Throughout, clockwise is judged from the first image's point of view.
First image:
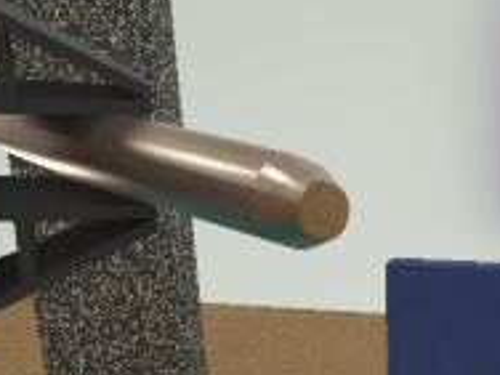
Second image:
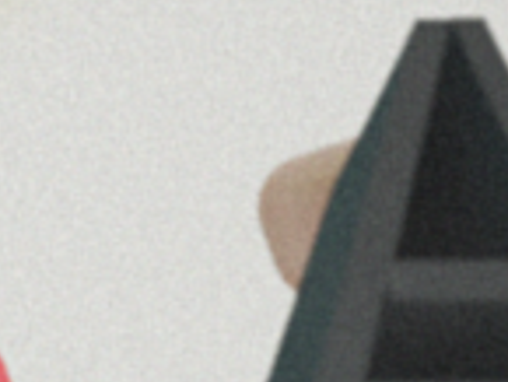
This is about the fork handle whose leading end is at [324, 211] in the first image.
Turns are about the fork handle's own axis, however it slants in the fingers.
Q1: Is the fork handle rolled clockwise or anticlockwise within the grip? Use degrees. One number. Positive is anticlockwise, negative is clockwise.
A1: -20
